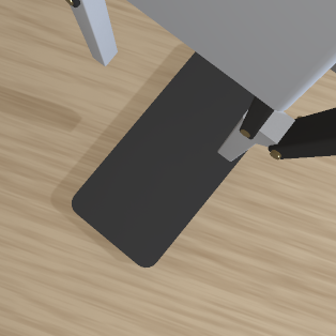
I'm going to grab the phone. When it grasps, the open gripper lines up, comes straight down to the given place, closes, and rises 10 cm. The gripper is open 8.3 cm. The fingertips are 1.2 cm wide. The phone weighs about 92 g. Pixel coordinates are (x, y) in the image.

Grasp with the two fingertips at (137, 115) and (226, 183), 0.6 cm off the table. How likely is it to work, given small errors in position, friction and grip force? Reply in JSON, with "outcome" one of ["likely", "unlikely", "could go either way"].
{"outcome": "likely"}
